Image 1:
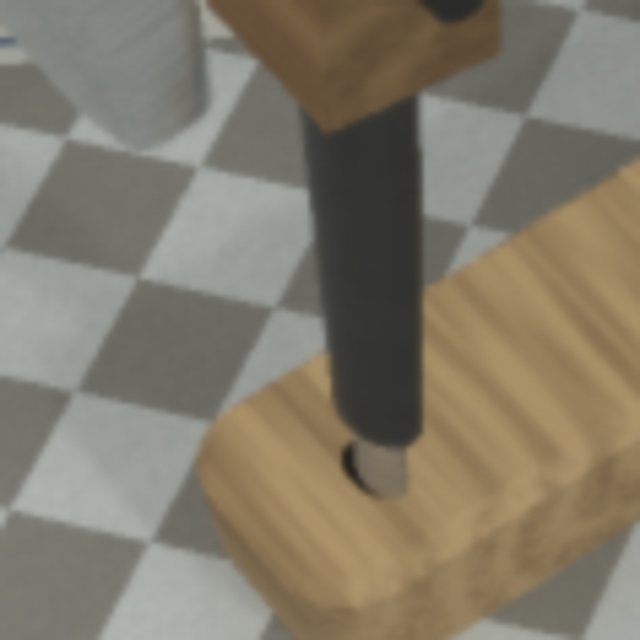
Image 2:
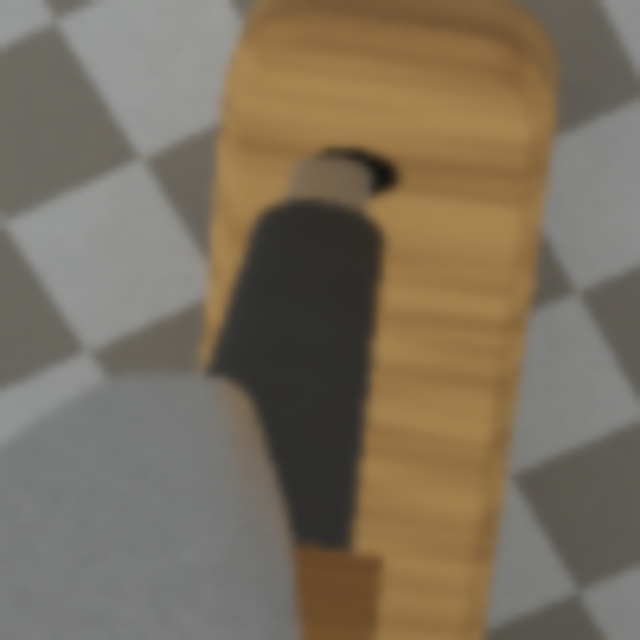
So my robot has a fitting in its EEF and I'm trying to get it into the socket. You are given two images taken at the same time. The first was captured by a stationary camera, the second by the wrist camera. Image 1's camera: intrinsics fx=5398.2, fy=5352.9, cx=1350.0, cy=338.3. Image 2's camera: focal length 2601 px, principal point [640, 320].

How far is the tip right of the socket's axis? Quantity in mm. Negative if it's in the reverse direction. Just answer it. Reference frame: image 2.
-1.1
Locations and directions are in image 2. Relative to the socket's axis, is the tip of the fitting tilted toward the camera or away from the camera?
Toward
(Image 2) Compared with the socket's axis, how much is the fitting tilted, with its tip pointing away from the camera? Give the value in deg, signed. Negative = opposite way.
-9
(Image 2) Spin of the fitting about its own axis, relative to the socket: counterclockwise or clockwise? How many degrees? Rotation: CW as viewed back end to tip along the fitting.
0°
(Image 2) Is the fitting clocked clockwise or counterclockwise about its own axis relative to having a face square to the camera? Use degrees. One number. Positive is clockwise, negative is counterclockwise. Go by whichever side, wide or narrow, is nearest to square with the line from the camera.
-6
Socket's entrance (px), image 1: [372, 468]
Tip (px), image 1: [382, 476]
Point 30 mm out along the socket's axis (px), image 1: [273, 156]
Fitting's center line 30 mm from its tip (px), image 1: [359, 124]
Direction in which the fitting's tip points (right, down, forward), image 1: [-0.09, 0.69, 0.72]
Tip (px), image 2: [332, 173]
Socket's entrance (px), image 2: [353, 172]
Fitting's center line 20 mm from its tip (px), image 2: [285, 393]
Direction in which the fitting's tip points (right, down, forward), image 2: [0.02, -0.59, 0.81]
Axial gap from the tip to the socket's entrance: 0.3 mm
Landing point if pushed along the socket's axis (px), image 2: [333, 170]
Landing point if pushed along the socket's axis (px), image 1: [383, 479]
